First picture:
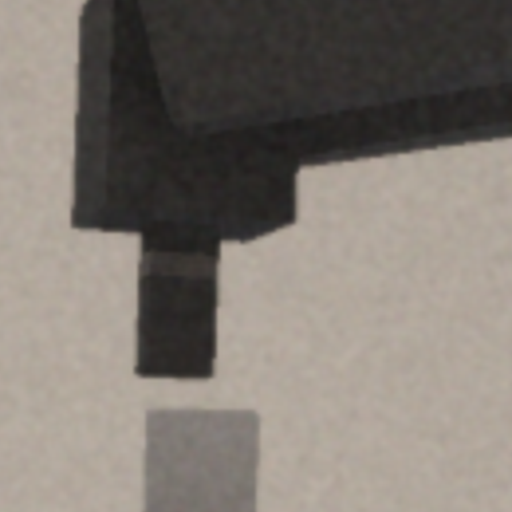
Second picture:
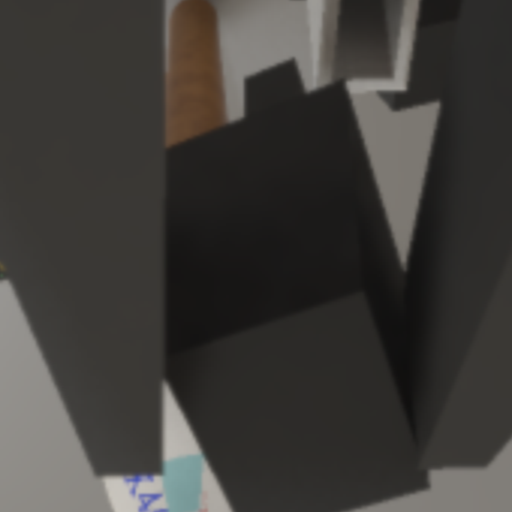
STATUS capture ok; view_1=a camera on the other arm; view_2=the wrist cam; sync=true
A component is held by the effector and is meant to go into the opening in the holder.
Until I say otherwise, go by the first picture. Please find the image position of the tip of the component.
(174, 377)
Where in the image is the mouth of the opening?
(205, 409)
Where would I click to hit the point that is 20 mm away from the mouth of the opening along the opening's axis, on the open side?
(211, 206)
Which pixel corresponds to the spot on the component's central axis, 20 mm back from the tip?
(181, 186)
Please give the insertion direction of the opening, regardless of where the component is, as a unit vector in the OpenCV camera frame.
[-0.03, 1.00, -0.02]
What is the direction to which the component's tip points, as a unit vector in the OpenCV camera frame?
[-0.04, 1.00, -0.03]
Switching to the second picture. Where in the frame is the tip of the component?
(282, 103)
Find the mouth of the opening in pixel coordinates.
(368, 34)
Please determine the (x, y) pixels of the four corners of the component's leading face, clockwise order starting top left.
(243, 75), (294, 54), (319, 129), (270, 148)
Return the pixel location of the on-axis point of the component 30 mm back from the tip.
(294, 339)
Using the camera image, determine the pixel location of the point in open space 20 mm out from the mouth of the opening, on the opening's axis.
(386, 183)
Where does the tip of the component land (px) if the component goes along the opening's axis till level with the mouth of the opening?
(280, 79)
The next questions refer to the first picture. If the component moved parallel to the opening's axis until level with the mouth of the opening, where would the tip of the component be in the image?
(173, 410)
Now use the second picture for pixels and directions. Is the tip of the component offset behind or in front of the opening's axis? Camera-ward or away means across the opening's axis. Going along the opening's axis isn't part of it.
behind
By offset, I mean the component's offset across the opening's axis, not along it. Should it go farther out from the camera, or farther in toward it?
Farther in toward the camera, 2 mm.
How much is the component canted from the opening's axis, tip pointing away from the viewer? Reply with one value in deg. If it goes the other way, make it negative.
1
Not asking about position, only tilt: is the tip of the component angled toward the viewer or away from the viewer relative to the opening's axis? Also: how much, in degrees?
away, 1°
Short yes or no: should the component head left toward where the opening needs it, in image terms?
No
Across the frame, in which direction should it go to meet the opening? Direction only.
right
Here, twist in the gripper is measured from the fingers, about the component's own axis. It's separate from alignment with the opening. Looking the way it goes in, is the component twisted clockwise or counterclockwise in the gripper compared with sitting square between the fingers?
It's twisted counterclockwise in the gripper.
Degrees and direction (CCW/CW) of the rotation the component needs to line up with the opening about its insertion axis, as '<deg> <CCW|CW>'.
22 CW
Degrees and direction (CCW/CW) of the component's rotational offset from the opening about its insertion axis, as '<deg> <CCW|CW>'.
22 CCW
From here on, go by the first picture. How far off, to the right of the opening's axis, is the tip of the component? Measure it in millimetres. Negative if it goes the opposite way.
-3
